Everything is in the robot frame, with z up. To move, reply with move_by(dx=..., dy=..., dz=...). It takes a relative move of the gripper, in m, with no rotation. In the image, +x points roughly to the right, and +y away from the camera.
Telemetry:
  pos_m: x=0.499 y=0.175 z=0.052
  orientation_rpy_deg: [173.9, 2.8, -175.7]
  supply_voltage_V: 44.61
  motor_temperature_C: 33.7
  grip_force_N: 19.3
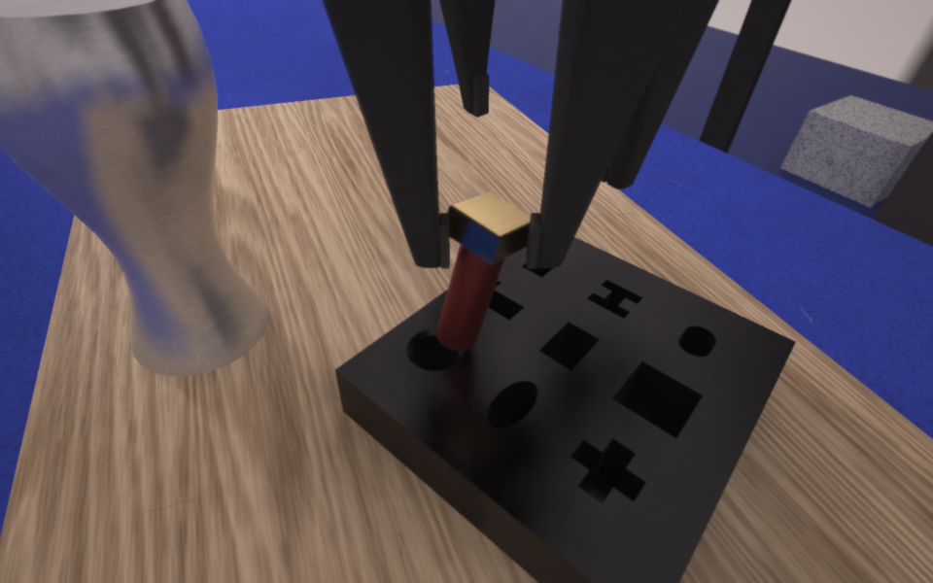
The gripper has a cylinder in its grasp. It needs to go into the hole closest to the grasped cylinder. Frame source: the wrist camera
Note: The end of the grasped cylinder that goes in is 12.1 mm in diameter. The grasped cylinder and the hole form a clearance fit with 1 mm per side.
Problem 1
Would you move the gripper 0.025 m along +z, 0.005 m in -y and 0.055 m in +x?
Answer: move_by(dx=0.055, dy=-0.005, dz=0.025)

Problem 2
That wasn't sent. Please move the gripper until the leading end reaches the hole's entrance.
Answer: move_by(dx=-0.006, dy=-0.002, dz=-0.003)
